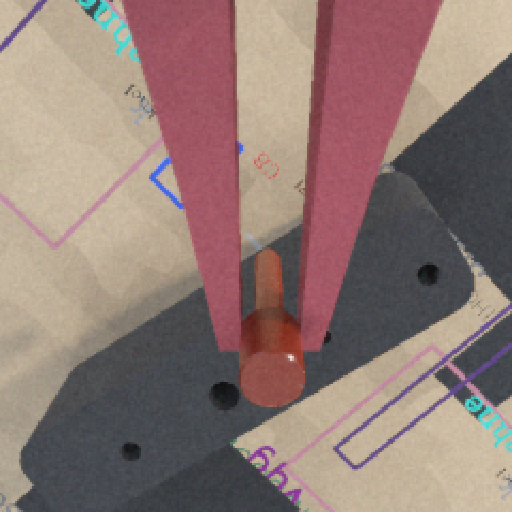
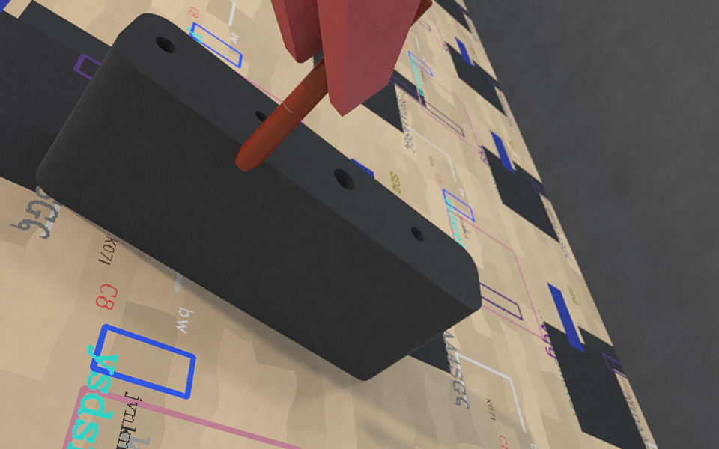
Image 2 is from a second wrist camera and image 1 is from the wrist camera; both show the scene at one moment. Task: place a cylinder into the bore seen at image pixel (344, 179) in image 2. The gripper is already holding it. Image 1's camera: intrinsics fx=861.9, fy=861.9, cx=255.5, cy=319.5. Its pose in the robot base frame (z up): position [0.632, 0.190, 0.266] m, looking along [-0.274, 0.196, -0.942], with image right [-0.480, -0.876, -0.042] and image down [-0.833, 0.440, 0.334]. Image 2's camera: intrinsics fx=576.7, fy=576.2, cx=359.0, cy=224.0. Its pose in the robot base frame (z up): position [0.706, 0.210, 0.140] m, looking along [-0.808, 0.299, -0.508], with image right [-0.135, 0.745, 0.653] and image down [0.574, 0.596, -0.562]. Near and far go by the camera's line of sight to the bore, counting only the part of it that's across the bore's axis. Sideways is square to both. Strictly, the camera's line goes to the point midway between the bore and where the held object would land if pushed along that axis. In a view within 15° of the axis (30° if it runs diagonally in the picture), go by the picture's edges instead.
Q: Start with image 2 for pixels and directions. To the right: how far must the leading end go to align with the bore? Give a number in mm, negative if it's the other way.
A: 22.9

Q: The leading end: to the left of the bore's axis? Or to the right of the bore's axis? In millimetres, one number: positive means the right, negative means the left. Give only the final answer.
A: -22.9

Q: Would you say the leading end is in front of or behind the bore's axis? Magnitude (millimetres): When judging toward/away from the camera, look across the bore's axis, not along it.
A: 34.1 mm in front

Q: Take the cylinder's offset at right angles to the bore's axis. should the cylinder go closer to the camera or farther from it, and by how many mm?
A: farther from the camera, 34.1 mm

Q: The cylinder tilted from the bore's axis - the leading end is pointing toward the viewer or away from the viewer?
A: toward

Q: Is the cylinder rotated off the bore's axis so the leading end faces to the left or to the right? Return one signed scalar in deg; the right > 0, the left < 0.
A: 0
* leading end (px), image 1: (267, 255)
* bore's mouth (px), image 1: (224, 396)
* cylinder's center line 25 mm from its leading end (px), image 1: (269, 299)
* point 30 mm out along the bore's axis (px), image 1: (214, 448)
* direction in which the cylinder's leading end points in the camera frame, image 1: [0.00, -0.46, 0.89]
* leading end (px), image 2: (241, 165)
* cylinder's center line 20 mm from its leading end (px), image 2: (292, 110)
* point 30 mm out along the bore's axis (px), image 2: (412, 115)
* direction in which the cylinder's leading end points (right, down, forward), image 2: [-0.69, 0.62, 0.38]
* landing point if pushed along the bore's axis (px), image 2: (240, 166)
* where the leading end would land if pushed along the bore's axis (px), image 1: (267, 255)

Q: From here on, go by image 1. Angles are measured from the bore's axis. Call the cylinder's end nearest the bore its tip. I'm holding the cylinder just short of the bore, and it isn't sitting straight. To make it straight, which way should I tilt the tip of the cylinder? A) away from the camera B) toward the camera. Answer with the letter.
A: A

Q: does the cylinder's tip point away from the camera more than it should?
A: no
